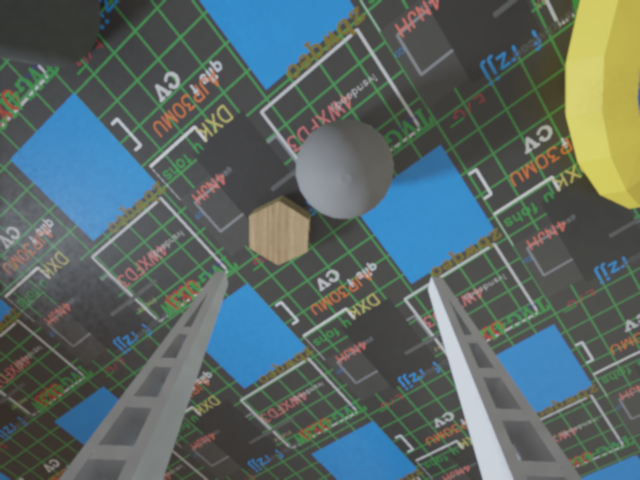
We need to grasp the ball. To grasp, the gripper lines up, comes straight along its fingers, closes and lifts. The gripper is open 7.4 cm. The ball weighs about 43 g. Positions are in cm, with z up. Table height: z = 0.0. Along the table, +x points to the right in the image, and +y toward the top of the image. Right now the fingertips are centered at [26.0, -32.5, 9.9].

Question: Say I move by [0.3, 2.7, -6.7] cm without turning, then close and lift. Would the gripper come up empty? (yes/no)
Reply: no

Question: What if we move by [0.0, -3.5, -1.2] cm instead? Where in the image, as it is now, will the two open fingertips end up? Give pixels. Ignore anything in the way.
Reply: [242, 339] and [413, 345]

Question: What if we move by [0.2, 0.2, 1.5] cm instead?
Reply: [218, 292] and [450, 298]
